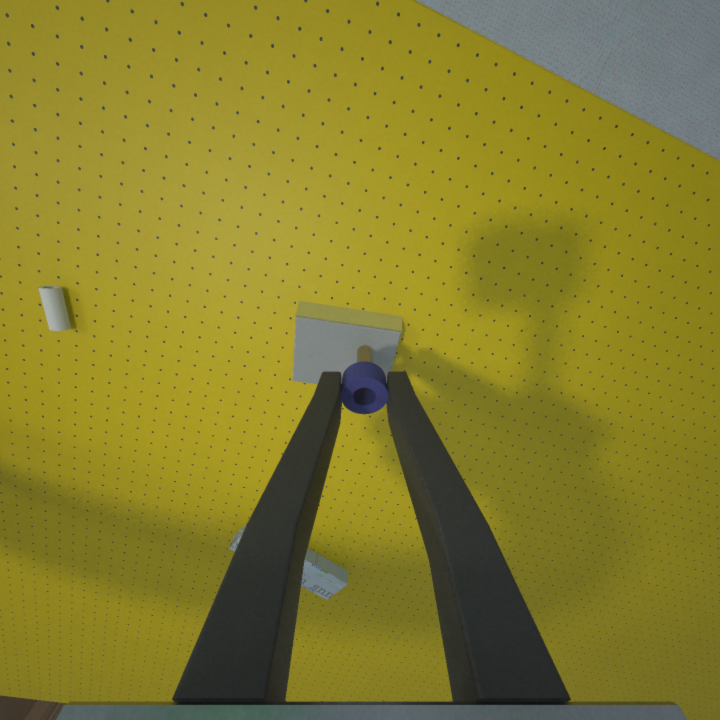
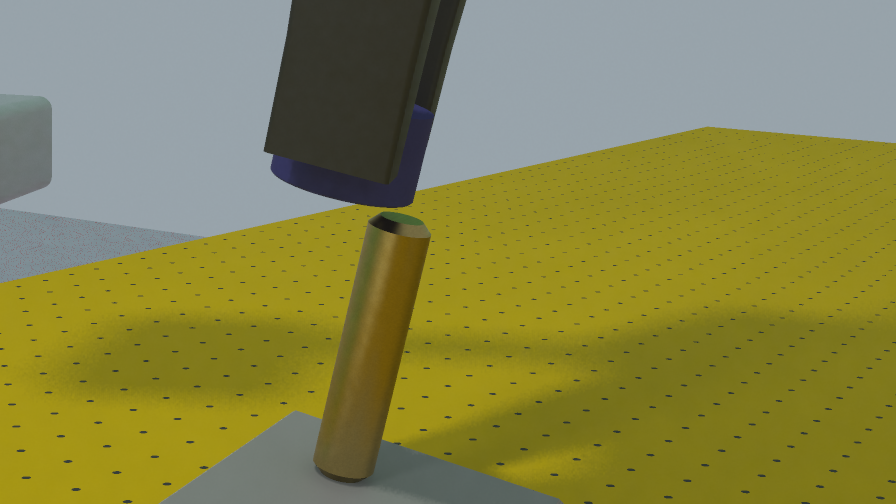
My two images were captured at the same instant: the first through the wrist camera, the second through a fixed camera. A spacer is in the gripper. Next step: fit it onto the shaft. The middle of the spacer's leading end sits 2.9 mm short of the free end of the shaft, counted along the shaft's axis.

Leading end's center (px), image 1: (364, 379)
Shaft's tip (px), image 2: (402, 218)
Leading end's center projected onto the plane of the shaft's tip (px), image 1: (363, 376)
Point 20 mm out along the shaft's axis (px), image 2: (430, 97)
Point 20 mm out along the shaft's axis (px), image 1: (365, 416)
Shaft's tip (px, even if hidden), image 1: (365, 391)
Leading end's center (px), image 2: (341, 185)
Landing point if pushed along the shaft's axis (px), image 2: (338, 202)
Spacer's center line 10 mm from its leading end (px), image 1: (364, 391)

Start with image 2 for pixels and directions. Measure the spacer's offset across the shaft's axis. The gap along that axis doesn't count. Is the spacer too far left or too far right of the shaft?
left
